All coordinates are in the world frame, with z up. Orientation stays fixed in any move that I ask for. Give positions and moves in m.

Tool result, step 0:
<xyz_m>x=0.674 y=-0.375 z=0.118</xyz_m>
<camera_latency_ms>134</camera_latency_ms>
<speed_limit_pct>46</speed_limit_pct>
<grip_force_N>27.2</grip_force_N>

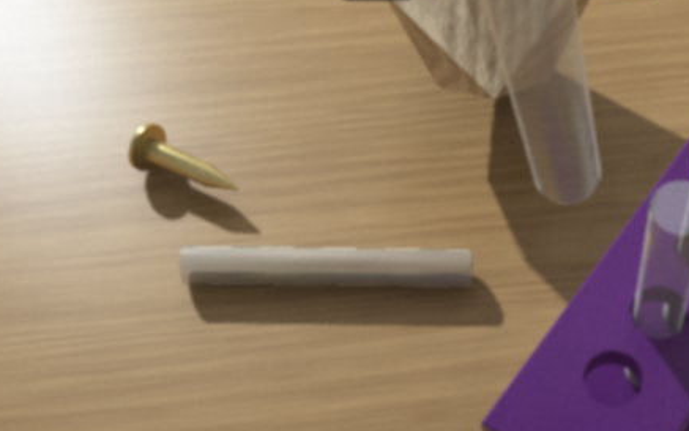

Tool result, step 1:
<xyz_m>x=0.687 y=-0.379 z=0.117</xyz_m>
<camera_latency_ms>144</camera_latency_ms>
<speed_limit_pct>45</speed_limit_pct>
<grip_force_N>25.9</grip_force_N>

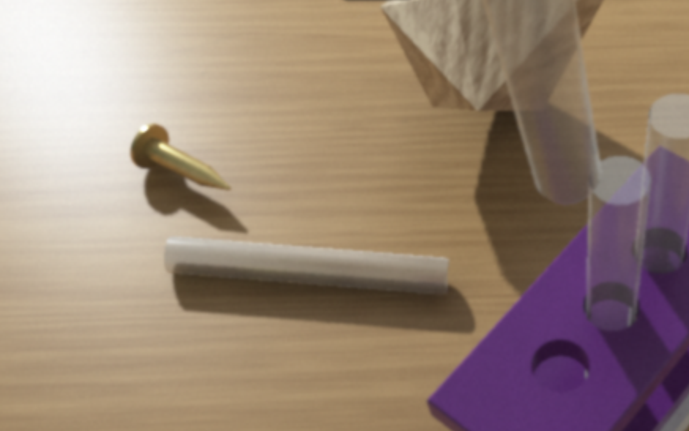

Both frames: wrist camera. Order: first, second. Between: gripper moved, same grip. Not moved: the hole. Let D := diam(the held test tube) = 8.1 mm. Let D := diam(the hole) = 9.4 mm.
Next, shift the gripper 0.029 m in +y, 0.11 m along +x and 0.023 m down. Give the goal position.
x=0.797 y=-0.350 z=0.094

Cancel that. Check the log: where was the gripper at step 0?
x=0.674 y=-0.375 z=0.118
